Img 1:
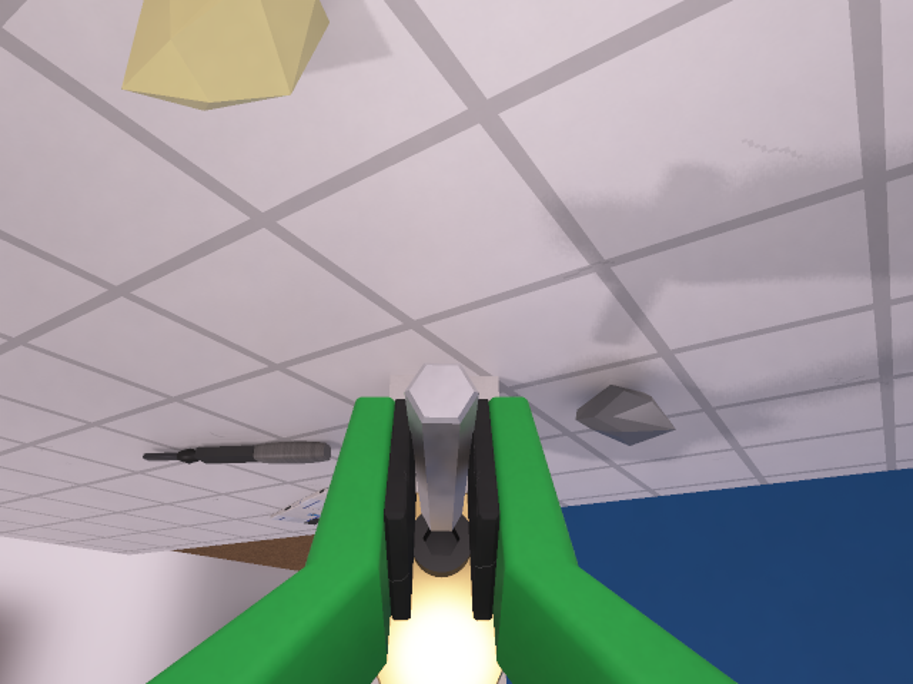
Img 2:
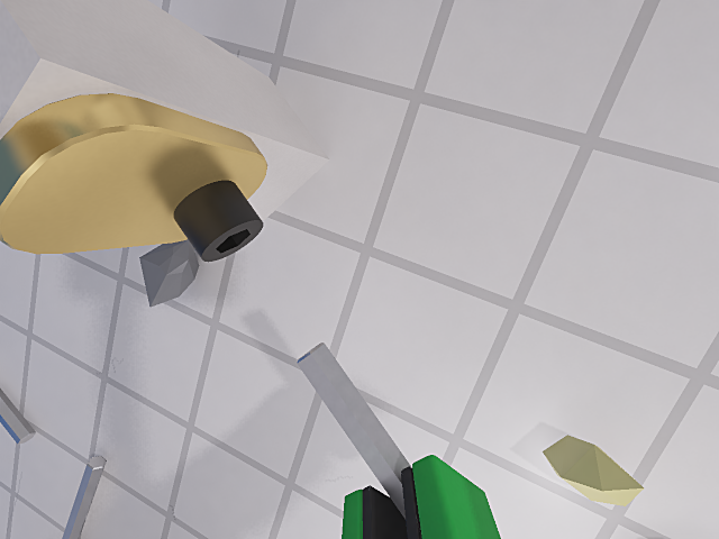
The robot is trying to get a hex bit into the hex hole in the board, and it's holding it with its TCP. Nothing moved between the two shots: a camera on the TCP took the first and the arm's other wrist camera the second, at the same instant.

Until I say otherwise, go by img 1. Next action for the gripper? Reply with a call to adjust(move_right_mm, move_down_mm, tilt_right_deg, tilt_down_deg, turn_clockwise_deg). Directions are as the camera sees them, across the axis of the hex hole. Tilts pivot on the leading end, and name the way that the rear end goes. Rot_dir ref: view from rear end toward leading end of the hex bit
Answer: adjust(-0.1, -0.1, 0, 0, 0)
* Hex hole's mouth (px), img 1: (441, 538)
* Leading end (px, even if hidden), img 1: (441, 513)
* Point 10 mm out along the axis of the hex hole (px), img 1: (441, 530)
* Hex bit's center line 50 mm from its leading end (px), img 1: (441, 424)
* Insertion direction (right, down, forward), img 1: [0.00, 0.47, 0.89]
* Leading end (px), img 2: (309, 351)
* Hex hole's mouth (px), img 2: (233, 241)
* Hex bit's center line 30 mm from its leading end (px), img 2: (394, 472)
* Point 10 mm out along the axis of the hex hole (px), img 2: (260, 279)
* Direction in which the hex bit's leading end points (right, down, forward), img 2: [-0.58, -0.81, 0.07]
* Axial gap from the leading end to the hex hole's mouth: 28.5 mm
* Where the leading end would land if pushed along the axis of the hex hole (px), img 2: (233, 241)
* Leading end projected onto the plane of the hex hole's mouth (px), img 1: (442, 538)
